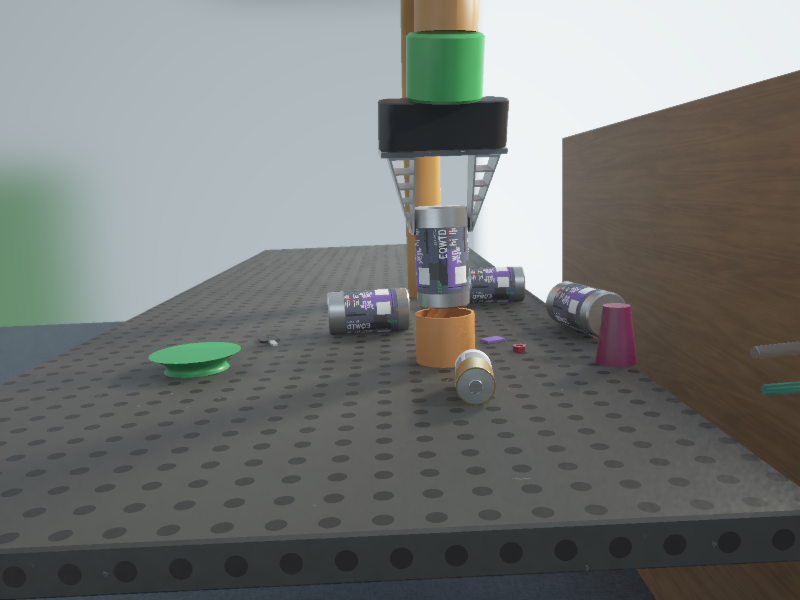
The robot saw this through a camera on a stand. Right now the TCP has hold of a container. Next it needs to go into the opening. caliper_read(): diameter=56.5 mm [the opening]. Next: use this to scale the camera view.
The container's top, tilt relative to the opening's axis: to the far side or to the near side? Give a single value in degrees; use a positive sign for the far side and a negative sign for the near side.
0
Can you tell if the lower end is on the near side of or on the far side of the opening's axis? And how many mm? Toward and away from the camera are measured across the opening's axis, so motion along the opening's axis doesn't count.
Hard to tell from this view: probably between 13.0 mm to the near side and 10.0 mm to the far side. I'd look again from closer, or from another side.
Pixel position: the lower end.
(443, 304)
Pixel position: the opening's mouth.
(444, 312)
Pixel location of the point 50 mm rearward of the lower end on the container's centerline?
(441, 256)
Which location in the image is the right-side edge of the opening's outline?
(471, 311)
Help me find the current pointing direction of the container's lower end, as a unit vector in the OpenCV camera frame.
[0.04, 0.99, 0.16]
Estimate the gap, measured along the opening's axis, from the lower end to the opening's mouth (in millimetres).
8.4 mm
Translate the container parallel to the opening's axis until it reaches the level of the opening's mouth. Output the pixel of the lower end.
(443, 312)
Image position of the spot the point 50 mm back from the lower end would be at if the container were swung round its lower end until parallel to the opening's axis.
(442, 256)
